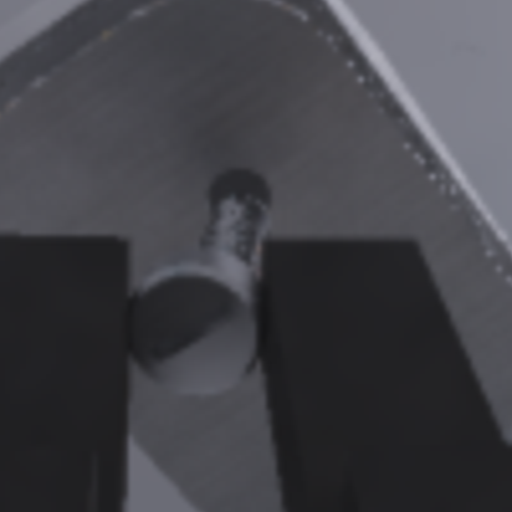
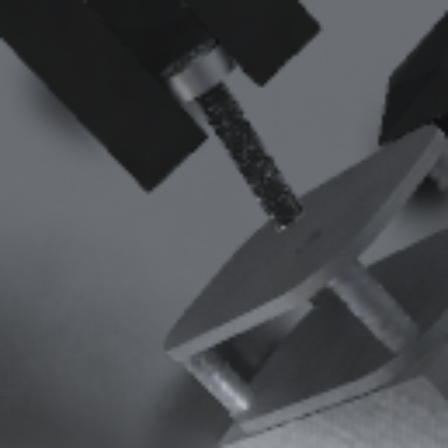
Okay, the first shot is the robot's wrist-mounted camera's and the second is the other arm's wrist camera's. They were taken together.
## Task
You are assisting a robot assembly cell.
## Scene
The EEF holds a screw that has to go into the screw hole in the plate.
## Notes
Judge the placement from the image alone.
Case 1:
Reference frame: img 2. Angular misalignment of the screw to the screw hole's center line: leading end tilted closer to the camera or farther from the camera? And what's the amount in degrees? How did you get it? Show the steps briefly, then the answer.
If it were straight, the screw would be seen about 80° from end-on
It's seen about 75° from end-on
Its tail end leans 80 - 75 = 5° closer to the camera, so its leading end points farther from the camera
Answer: farther, 5°
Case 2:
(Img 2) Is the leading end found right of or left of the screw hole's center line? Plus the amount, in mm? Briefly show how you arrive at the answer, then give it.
Leading end at (290, 221), screw hole at (310, 240)
Gap along the axis ≈ 3.8 mm
Pushed straight in, it lands at (308, 240)
Its miss has a component of 1.1 px left
Scale that way ≈ 7.26 px/mm
Offset = 1.1 / 7.26 = 0.2 mm
Answer: left, 0.2 mm
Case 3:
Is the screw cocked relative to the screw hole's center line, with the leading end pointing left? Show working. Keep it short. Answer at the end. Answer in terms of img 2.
Leading end at (290, 221)
20 mm back along its center line: (214, 98)
If it were straight, that would be at (192, 114)
The difference has a component of 26.7 px right
At about 7.47 px/mm, that's 26.7 / 7.47 = 3.6 mm
Its tail end leans asin(3.6 / 20) = 10° that way, so its leading end points left
Answer: yes
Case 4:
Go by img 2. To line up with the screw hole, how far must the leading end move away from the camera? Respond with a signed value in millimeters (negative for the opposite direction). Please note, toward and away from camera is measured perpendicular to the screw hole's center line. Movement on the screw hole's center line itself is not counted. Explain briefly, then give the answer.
Img 2: leading end at (290, 221), screw hole at (310, 240)
Img 1: leading end at (243, 223), screw hole at (239, 198)
Let g be the gap along the axis, d the offset away from img 2's camera, and s the offset to the right in img 2
s ≈ -0.1 mm
In img 2 it looks 3.9 mm out along the axis: 0.98 g + 0.2 d = 3.9
In img 1 it looks 2.1 mm out along the axis: 0.35 g + 0.93 d - 0.14 s = 2.1
Solving: g = 3.8 mm, d = 0.8 mm
Answer: -0.8
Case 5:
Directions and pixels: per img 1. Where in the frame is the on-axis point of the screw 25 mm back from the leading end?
(196, 325)
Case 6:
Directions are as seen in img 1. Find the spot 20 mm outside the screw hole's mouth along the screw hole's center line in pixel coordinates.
(253, 292)
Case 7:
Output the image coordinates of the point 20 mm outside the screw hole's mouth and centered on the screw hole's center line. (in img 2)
(212, 134)
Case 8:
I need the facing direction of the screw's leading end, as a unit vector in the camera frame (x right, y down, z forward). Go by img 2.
[0.53, 0.79, 0.31]
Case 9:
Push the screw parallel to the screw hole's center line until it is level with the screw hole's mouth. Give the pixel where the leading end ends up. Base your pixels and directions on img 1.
(240, 207)
